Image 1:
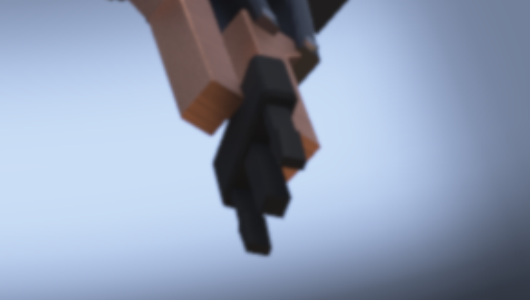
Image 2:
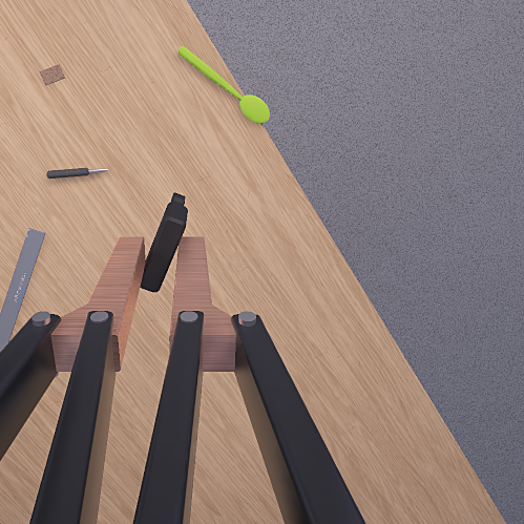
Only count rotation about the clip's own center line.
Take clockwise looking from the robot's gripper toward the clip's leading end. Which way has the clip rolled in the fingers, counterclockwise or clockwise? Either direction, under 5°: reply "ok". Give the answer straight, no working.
Clockwise
